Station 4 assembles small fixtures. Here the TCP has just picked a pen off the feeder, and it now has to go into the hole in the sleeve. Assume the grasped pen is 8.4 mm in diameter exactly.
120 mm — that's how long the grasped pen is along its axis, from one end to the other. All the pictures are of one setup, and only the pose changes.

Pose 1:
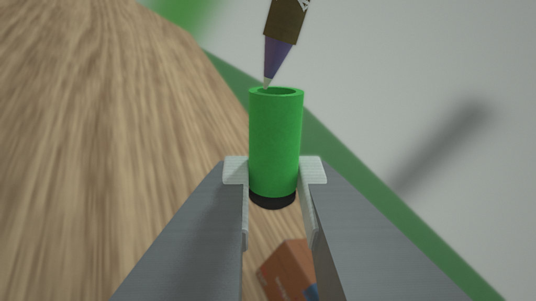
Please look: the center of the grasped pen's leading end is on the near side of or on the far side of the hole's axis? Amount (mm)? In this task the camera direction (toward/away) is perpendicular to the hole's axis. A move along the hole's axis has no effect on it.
Far side, 0.5 mm

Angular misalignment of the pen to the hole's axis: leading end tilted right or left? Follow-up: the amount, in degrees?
Left, 15°

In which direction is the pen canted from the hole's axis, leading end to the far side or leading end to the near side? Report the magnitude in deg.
Far side, 2°

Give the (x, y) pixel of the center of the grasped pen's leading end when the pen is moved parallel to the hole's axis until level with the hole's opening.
(264, 89)

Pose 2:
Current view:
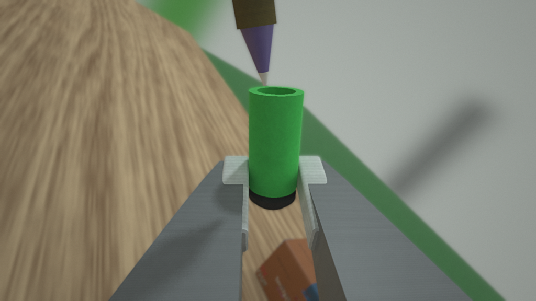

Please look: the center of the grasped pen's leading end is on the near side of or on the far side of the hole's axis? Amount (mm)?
Near side, 7.5 mm

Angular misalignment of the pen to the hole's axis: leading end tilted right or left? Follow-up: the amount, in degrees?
Right, 9°

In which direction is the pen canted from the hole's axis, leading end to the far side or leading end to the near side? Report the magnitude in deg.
Far side, 3°

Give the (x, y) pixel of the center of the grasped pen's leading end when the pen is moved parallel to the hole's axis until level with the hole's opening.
(265, 96)
